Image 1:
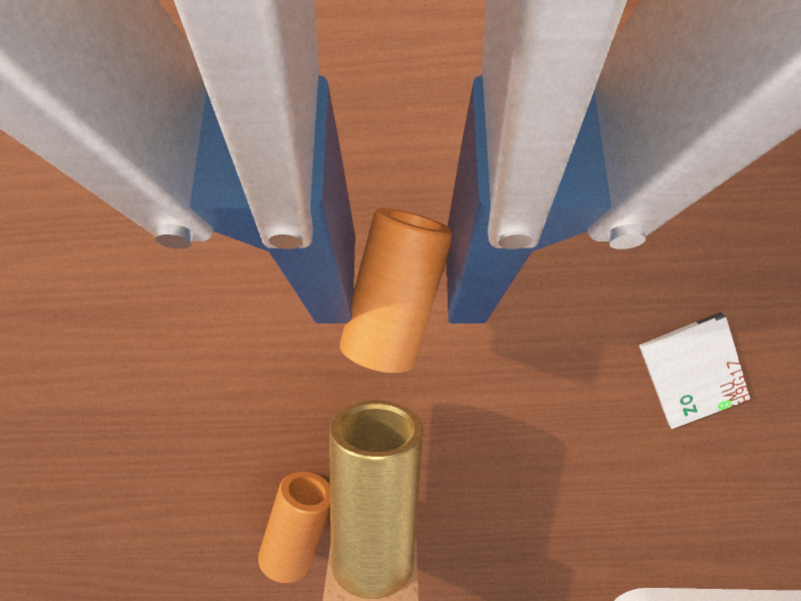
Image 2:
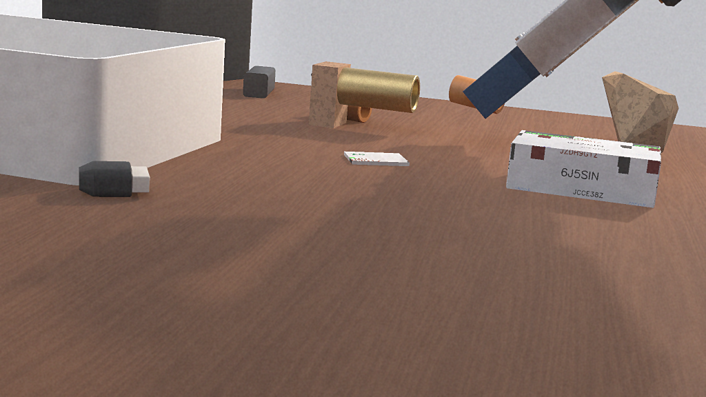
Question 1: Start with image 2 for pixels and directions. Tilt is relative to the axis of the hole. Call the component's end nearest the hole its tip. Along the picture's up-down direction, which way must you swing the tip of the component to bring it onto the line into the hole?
Downward
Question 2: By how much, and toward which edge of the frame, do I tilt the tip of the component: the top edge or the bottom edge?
7° toward the bottom edge
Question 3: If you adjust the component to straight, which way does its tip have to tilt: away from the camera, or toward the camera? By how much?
Toward the camera, 12 degrees
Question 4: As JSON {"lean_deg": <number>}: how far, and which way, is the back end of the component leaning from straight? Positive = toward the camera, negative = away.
{"lean_deg": 12}
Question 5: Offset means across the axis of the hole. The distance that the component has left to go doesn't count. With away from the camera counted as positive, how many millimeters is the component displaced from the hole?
-0.8 mm
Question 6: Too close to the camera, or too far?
Too close.
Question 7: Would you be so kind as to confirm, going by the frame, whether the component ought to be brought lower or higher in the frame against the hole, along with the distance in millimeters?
Lower, 6.5 mm
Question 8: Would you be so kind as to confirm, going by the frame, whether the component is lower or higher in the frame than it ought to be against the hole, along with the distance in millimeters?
Higher, 6.5 mm
